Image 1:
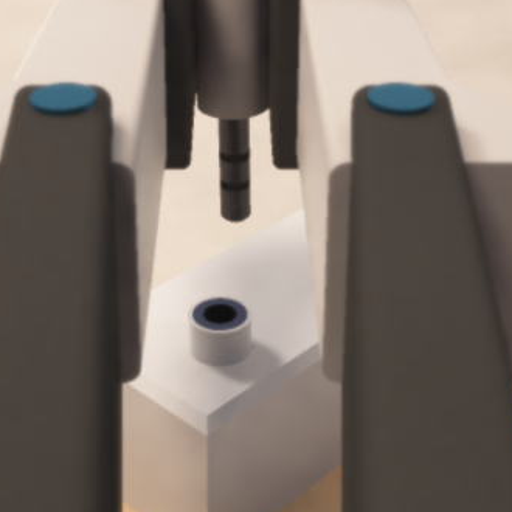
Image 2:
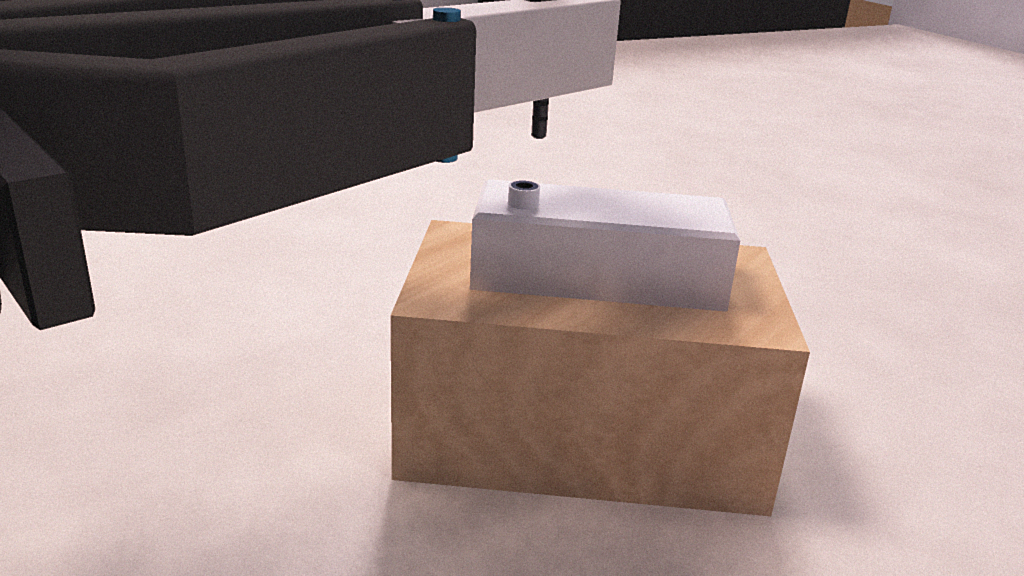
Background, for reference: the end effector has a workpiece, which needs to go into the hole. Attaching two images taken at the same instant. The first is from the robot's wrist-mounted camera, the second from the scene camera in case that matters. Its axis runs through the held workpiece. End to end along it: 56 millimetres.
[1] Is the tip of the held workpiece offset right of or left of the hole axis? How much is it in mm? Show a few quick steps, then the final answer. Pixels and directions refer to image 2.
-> Bottom at (538, 137), hole at (524, 185)
Gap along the axis ≈ 11.8 mm
Pushed straight in, it lands at (535, 186)
Its miss has a component of 10.8 px right
Scale that way ≈ 4.3 px/mm
Offset = 10.8 / 4.3 = 2.5 mm
So: right, 2.5 mm

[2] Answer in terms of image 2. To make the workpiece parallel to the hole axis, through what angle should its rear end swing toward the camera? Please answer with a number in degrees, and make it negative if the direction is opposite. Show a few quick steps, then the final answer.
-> If it were straight, the workpiece would be seen about 73° from end-on
It's seen about 74° from end-on
Its rear end leans 74 - 73 = 1° away from the camera, so its bottom points toward the camera
So: 1
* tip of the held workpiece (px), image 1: (235, 217)
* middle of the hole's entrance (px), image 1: (219, 314)
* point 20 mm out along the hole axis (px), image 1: (219, 159)
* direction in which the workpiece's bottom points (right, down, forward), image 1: [0.02, 0.94, 0.35]
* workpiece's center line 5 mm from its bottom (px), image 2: (540, 115)
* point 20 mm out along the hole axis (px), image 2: (529, 100)
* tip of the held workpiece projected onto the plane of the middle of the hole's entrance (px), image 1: (235, 305)
